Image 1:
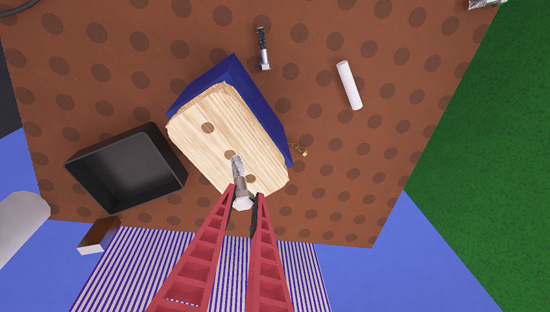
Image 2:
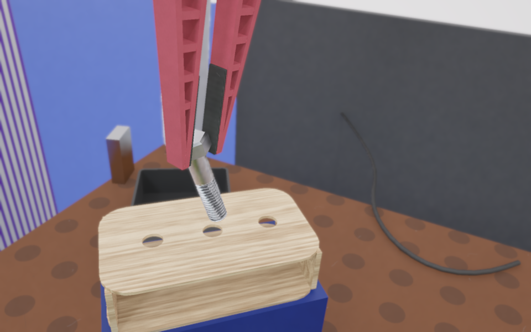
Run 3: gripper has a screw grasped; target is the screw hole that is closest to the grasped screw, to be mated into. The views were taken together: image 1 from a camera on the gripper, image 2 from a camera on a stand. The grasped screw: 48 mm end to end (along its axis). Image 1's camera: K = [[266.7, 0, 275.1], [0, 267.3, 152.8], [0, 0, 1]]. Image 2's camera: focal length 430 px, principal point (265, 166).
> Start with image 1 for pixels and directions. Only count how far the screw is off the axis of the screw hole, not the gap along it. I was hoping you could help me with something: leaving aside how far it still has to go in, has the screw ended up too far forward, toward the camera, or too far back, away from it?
forward
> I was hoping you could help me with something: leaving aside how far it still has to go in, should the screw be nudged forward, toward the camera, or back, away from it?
back
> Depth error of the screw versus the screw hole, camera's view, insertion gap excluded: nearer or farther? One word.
nearer
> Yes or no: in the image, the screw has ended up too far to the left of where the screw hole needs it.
No
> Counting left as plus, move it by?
5.8 mm
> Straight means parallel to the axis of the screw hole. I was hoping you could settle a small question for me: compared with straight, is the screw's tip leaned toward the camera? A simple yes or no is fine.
Yes
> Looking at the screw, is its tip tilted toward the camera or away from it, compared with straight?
toward
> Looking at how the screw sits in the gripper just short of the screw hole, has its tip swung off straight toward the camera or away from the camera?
Its tip has swung 13° toward the camera.
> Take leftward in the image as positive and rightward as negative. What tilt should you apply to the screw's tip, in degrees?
-10°
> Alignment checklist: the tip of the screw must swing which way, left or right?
right
